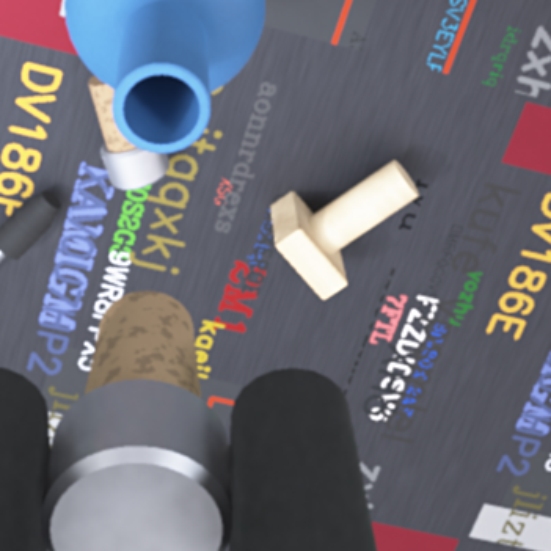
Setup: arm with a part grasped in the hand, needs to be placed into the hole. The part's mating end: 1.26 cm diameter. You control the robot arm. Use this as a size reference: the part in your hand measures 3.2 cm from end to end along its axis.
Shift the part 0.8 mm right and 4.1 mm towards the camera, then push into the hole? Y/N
No. That move goes the wrong way. Shift the part 0.8 mm right and 4.1 mm away from the camera. Then push it straight in.
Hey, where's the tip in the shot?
[146, 331]
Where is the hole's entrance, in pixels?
[161, 109]
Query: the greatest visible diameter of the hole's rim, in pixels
77
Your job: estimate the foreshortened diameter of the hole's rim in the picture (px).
70
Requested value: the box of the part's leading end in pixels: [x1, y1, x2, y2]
[99, 290, 193, 369]
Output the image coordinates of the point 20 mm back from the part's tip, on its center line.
[140, 444]
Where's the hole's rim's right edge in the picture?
[200, 111]
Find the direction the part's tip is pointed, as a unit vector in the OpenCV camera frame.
[-0.03, -0.40, 0.92]
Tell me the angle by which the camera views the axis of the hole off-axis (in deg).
24.0
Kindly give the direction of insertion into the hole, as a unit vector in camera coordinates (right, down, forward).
[-0.03, -0.40, 0.91]
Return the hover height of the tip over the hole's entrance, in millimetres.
71.5
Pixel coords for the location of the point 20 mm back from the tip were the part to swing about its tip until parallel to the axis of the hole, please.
[141, 445]
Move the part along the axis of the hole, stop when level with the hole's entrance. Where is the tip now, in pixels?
[157, 87]
